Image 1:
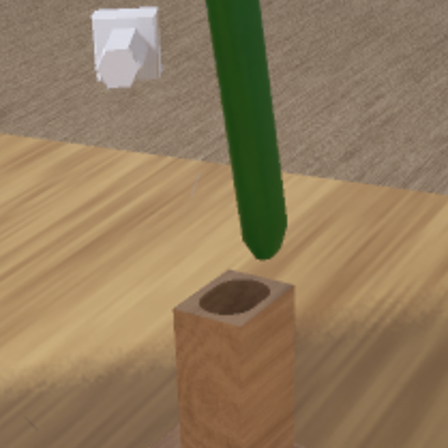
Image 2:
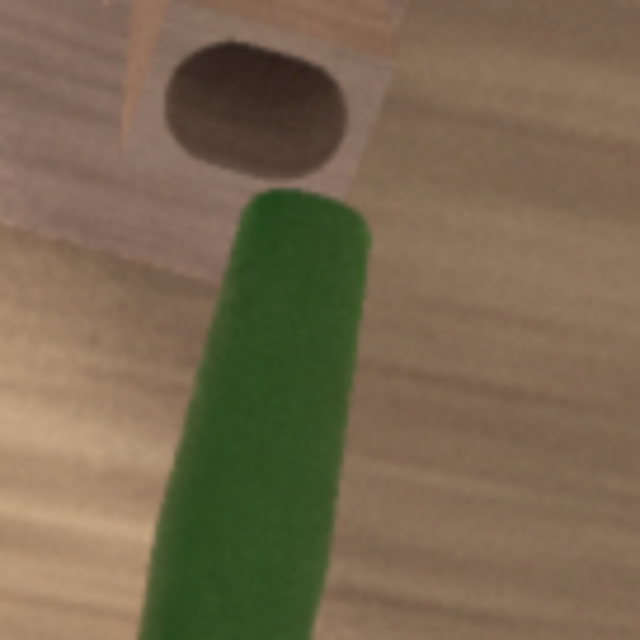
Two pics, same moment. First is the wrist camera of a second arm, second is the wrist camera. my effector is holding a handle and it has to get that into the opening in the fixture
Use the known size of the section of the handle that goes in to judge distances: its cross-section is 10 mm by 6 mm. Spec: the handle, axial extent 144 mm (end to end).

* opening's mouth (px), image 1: (234, 296)
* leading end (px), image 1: (268, 251)
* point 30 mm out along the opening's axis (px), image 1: (230, 128)
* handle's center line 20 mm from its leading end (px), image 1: (252, 143)
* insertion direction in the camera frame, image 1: [0.07, 0.83, 0.56]
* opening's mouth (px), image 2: (255, 112)
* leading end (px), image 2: (308, 214)
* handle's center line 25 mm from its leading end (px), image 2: (282, 347)
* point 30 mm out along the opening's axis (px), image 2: (262, 296)
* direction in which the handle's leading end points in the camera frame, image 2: [0.15, -0.52, 0.84]
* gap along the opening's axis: 7.3 mm
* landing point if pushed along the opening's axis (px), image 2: (305, 173)
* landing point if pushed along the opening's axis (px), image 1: (268, 289)
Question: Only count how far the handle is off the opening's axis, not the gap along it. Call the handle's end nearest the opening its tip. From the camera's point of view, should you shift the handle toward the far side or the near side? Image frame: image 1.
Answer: The near side
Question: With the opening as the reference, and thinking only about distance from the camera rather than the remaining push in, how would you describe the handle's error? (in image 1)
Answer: Further from the camera than the target
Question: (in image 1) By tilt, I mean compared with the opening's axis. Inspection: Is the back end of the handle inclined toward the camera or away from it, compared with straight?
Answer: The back end is inclined 5° toward the camera.
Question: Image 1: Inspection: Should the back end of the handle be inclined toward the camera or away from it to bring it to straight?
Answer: The back end should be inclined 5° away from the camera.
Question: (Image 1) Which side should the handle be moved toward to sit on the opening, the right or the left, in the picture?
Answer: left
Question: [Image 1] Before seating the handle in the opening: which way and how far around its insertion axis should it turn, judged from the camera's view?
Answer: clockwise 4°
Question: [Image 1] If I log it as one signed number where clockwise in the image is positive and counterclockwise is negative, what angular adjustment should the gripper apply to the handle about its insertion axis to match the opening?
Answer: 4°
